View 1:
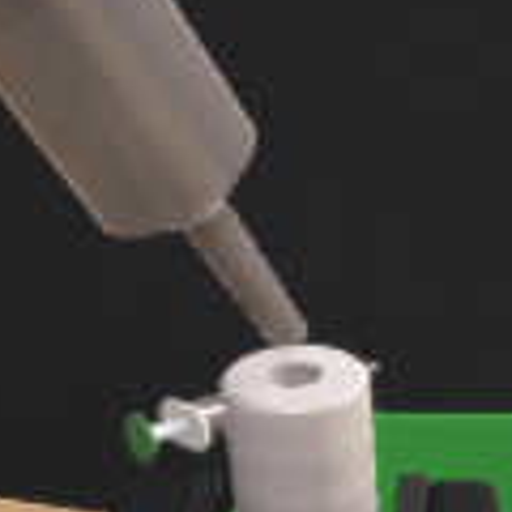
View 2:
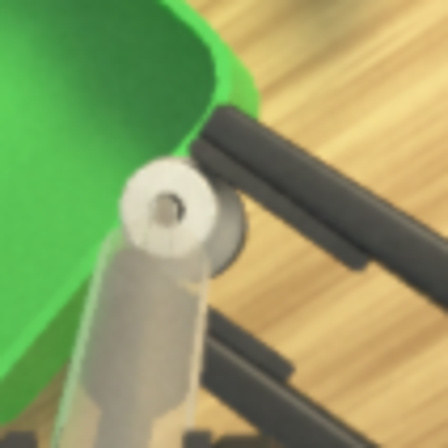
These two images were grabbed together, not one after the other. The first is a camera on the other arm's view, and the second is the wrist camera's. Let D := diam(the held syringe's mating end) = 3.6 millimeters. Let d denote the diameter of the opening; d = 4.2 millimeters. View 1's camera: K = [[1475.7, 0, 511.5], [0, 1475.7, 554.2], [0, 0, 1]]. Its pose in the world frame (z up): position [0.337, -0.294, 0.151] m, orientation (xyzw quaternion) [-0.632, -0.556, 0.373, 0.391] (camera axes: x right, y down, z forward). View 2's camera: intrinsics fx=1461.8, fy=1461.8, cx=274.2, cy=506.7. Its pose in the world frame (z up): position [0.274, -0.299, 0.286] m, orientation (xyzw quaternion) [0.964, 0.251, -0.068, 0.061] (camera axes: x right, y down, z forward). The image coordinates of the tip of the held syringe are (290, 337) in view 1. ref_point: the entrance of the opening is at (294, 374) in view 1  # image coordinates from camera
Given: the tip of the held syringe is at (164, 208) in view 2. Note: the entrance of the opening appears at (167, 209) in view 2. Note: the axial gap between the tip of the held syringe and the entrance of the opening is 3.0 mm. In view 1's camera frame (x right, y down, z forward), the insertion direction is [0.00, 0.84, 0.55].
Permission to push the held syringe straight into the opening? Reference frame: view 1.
Not yet. Tilt the held syringe's rear end 25° right and 13° farther from the camera, pivoting on its tip. Then push it straight in.
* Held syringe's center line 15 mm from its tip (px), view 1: (180, 179)
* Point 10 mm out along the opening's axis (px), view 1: (282, 247)
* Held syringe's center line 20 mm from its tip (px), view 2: (149, 289)
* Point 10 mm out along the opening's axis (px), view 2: (158, 204)
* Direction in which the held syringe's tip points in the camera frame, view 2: [0.01, -0.59, 0.81]
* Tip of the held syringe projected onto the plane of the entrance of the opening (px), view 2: (166, 209)
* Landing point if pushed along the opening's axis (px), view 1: (294, 374)
